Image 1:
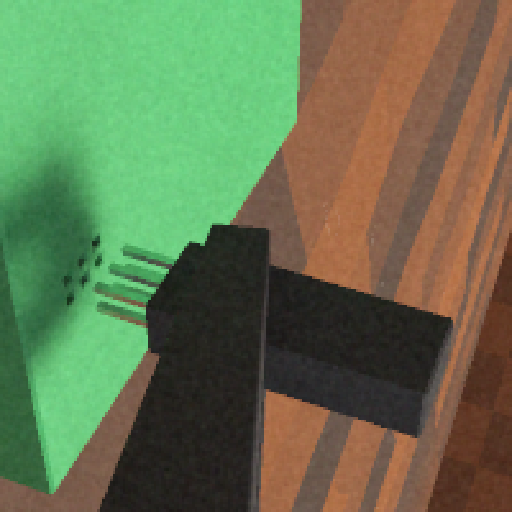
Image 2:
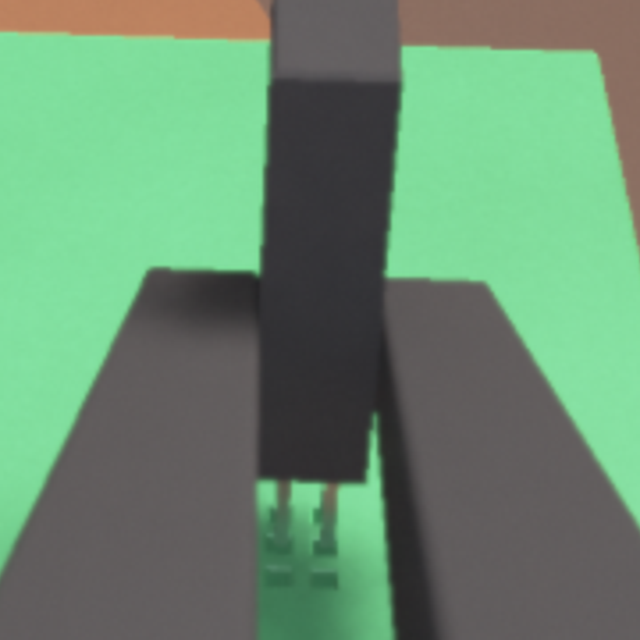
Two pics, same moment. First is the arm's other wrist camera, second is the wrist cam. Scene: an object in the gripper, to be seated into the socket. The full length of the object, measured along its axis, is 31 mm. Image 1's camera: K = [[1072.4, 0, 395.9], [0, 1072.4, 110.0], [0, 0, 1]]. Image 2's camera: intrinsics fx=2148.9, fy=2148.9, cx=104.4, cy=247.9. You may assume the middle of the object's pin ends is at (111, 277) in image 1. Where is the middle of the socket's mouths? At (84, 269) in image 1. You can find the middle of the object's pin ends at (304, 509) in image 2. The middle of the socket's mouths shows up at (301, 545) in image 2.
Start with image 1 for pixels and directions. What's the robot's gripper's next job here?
It's lined up and straight, so guide it straight in.
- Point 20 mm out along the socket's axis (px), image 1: (284, 332)
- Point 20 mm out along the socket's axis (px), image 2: (321, 265)
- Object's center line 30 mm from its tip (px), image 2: (334, 52)
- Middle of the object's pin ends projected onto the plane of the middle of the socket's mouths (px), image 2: (301, 544)
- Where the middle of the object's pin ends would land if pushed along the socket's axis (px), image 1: (84, 269)
